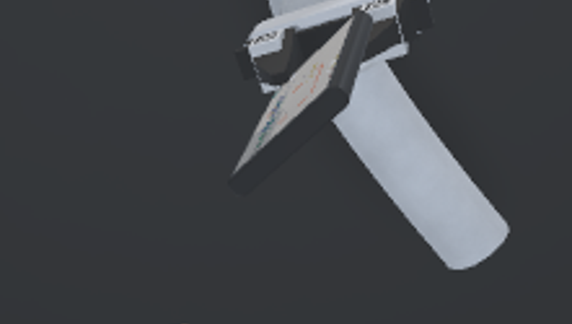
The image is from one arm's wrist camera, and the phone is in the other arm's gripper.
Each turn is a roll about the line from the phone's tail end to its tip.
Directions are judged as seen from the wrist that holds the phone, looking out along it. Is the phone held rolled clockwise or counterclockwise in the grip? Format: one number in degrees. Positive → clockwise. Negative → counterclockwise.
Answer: 28.2
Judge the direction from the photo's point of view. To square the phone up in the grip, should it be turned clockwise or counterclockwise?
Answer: Clockwise
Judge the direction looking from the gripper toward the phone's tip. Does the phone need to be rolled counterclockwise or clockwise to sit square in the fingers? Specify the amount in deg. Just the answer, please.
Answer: Counterclockwise, 28.2 degrees
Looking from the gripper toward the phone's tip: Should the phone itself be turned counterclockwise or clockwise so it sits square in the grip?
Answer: Counterclockwise
